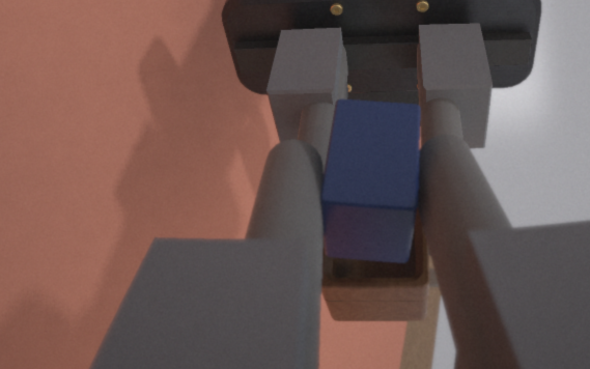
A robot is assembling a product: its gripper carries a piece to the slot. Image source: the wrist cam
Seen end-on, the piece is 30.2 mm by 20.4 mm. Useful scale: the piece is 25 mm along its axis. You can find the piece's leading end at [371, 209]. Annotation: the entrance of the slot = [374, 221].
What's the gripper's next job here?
Swing the piece's back end 5° left, pivoting on its leading end. Twist it 3° counterclockwise, as seen from its back end. Then push it straight in.

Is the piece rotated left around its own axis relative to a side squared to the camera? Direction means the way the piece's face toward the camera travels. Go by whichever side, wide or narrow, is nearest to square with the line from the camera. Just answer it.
Yes

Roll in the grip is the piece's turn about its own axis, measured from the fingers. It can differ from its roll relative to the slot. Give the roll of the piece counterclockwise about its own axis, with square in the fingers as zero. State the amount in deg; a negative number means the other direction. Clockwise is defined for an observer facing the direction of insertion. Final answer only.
-8

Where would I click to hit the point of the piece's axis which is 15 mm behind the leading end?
[372, 176]

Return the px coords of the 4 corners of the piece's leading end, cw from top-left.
[340, 162], [410, 167], [406, 262], [327, 255]

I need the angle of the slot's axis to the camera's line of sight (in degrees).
28

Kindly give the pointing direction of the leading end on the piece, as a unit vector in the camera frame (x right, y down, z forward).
[0.00, 0.70, 0.71]

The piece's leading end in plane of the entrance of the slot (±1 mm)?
No

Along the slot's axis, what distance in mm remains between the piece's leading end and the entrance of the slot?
6.9 mm

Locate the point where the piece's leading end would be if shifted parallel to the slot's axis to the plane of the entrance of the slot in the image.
[372, 221]

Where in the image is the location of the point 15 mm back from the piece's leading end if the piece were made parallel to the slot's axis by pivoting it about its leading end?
[367, 178]

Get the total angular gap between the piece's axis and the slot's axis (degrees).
5
